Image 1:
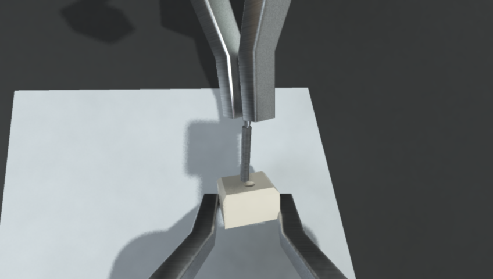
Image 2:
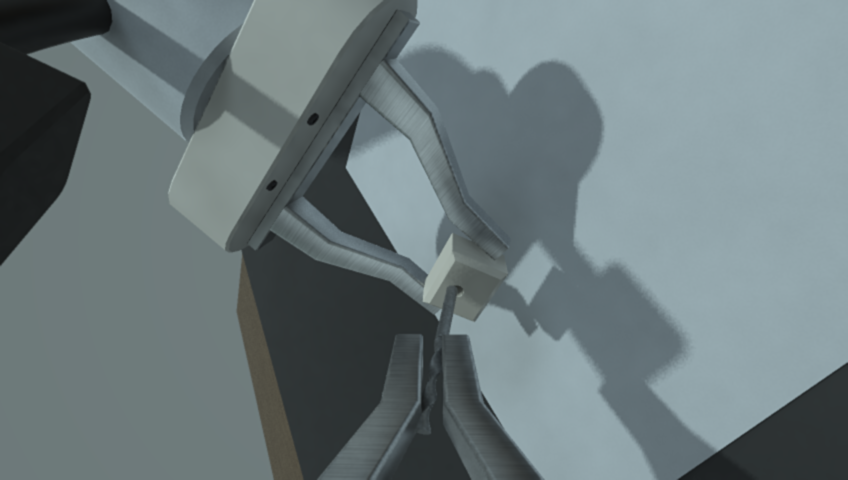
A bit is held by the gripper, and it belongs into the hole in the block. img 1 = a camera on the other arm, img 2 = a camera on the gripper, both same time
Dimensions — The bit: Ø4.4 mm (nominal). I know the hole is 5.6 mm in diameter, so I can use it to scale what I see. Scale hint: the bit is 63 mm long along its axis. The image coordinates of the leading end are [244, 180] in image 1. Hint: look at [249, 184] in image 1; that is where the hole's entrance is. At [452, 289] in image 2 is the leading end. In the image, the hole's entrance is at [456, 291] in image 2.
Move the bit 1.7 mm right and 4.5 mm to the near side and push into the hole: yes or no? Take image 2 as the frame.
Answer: No. That move goes the wrong way. Swing the bit's tail end 8° right, pivoting on its leading end. Shift the bit 1.7 mm right and 4.5 mm to the far side. Then push it straight in.
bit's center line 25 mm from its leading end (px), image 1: [246, 132]
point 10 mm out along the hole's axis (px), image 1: [248, 166]
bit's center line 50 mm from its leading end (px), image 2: [430, 392]
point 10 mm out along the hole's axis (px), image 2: [457, 306]
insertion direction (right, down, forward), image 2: [0.05, -0.50, 0.87]
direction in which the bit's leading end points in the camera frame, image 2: [0.18, -0.51, 0.84]
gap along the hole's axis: 4.5 mm
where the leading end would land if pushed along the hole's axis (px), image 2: [452, 282]
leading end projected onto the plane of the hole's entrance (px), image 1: [245, 188]
